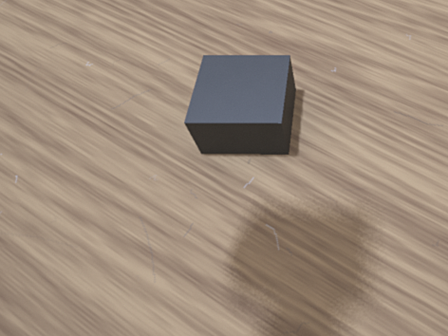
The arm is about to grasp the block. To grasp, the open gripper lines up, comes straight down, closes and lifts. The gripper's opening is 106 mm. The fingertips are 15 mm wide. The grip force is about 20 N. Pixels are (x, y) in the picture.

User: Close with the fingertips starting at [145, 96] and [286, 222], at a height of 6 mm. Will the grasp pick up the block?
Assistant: No.
